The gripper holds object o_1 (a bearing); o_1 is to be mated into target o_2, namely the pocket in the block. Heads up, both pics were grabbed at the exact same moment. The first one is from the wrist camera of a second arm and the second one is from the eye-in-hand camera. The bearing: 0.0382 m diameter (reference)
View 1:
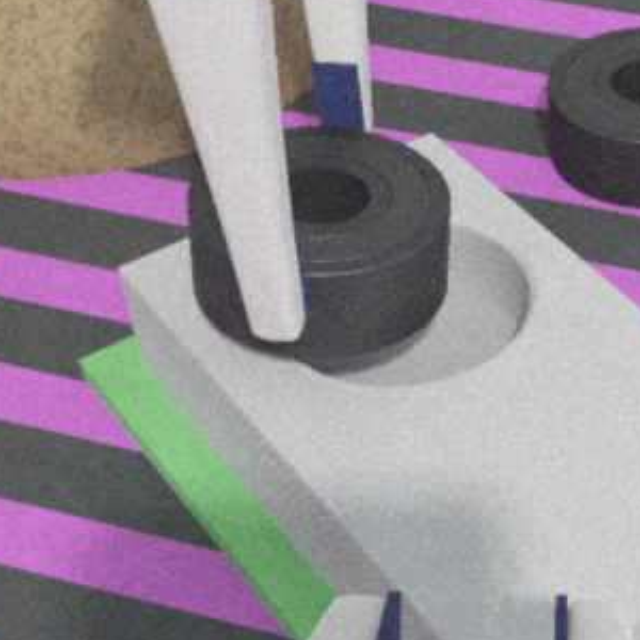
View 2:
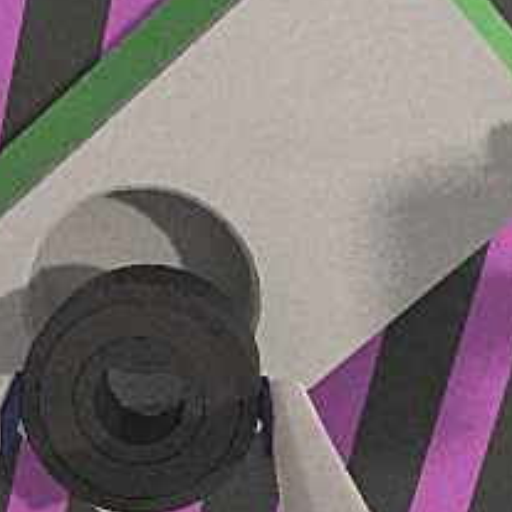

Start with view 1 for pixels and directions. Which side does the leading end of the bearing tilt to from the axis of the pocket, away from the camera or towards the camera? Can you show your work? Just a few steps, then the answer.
If it were straight, the bearing would be seen about 50° from end-on
It's seen about 53° from end-on
Its back end leans 53 - 50 = 3° away from the camera, so its leading end points towards the camera
Final answer: towards
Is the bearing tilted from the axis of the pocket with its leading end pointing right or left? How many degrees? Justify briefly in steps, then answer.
Leading end at (321, 278)
10 mm back along its center line: (320, 224)
If it were straight, that would be at (313, 226)
The difference has a component of 7.2 px right
At about 6.86 px/mm, that's 7.2 / 6.86 = 1.0 mm
Its back end leans asin(1.0 / 10) = 6° that way, so its leading end points left
Final answer: 6° left
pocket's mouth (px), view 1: (402, 293)
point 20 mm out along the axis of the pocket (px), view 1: (390, 189)
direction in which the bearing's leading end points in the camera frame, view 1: [-0.09, 0.77, 0.63]
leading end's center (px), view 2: (149, 373)
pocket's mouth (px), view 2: (141, 301)
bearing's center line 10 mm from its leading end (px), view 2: (142, 391)
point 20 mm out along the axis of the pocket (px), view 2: (133, 341)
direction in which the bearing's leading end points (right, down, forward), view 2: [0.04, -0.15, 0.99]
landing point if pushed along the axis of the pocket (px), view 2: (150, 365)
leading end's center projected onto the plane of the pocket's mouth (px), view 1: (324, 296)
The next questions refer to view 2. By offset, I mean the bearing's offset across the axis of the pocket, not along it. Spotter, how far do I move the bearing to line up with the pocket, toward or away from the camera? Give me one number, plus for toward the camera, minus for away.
+11.4 mm
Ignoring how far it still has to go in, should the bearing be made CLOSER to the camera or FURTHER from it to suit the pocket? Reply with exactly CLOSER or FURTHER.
CLOSER
